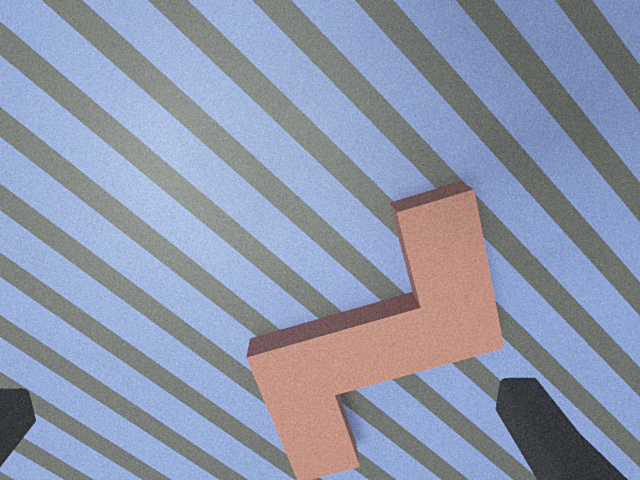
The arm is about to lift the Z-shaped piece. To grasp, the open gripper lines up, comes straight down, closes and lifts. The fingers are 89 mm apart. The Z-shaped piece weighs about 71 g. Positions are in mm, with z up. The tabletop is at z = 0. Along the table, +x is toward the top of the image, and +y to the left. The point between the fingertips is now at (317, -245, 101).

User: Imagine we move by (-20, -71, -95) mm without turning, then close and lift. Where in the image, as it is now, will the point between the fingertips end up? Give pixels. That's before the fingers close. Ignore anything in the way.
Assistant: (459, 282)

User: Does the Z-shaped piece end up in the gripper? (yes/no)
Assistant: yes

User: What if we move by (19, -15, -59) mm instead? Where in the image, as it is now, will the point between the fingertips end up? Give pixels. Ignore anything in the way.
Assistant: (330, 218)

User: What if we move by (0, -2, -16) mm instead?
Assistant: (284, 353)

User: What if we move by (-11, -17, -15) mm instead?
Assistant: (348, 391)
